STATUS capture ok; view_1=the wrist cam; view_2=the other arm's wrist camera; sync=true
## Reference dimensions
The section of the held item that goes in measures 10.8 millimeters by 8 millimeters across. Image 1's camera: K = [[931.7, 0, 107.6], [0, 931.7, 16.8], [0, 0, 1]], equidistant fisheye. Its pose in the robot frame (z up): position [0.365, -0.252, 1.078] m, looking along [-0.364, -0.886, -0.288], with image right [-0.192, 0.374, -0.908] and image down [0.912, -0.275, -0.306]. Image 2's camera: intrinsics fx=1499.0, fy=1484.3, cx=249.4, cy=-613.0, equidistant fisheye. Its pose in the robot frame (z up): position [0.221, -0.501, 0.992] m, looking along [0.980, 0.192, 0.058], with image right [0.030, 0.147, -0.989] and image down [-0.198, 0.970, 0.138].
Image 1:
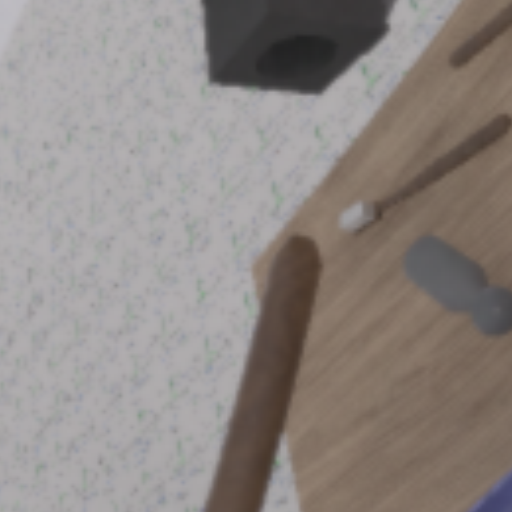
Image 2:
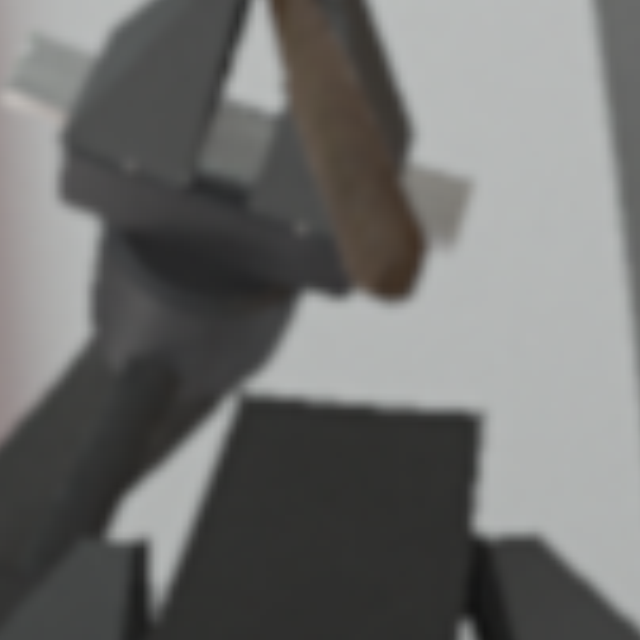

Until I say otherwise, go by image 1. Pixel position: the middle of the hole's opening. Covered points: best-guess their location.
(296, 58)
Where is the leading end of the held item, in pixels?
(301, 243)
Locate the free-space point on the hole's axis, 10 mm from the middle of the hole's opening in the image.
(303, 112)
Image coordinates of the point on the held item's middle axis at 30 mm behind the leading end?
(256, 422)
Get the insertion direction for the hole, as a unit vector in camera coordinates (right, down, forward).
[-0.02, -0.86, 0.51]
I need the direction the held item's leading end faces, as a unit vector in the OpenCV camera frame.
[0.30, -0.79, 0.54]
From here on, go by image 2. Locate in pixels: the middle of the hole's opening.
(358, 497)
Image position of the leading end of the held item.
(398, 283)
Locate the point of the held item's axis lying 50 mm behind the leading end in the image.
(319, 82)
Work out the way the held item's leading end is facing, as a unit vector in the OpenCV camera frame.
[0.13, 0.02, -0.99]
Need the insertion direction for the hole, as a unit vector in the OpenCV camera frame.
[-0.20, 0.00, -0.98]
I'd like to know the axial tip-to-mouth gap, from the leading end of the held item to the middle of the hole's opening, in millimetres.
30.4 mm
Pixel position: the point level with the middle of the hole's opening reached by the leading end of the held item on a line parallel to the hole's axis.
(361, 454)
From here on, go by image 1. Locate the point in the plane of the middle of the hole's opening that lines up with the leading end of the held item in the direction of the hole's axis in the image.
(282, 73)
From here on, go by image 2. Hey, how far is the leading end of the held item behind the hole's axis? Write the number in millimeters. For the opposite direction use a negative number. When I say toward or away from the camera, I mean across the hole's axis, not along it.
-5.8
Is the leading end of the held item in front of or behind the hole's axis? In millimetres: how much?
In front, 5.8 mm
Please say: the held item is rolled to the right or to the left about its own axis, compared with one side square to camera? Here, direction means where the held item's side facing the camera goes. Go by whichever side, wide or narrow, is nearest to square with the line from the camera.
Right
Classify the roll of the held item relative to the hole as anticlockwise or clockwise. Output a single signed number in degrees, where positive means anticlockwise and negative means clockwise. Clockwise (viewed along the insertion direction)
16.3
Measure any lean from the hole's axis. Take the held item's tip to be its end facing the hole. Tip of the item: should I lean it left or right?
Left.
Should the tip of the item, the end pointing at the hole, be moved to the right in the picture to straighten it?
No
